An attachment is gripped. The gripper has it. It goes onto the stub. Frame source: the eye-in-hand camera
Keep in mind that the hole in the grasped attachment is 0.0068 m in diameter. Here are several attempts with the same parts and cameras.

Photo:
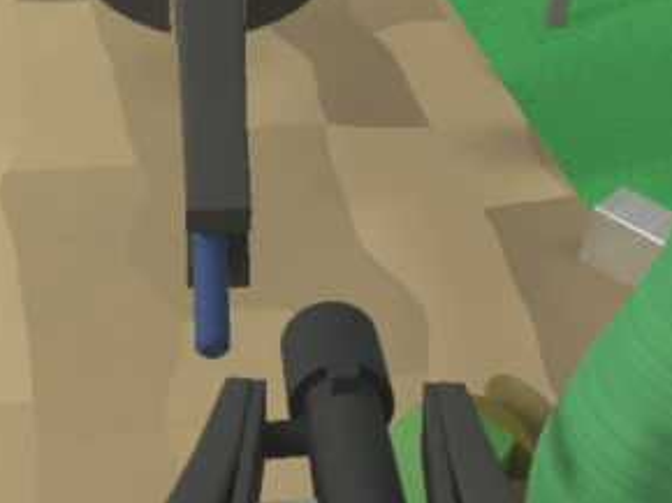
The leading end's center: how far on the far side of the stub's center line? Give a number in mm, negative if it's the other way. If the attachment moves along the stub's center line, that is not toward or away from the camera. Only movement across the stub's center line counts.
-7.0

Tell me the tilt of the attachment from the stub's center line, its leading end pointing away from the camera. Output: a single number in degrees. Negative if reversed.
18
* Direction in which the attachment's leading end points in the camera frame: [-0.04, -0.44, 0.89]
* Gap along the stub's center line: 5.9 mm

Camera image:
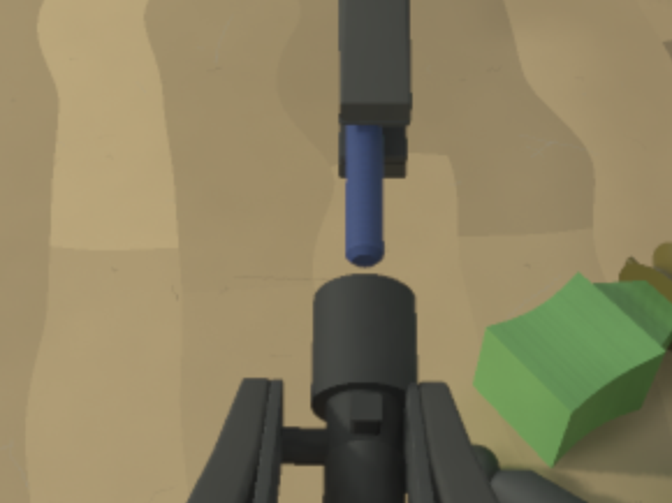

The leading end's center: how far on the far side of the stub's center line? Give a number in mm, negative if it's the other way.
0.0

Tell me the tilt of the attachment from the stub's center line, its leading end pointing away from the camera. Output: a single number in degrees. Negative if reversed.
0
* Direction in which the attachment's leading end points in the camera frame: [0.06, -0.83, 0.56]
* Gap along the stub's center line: 7.3 mm
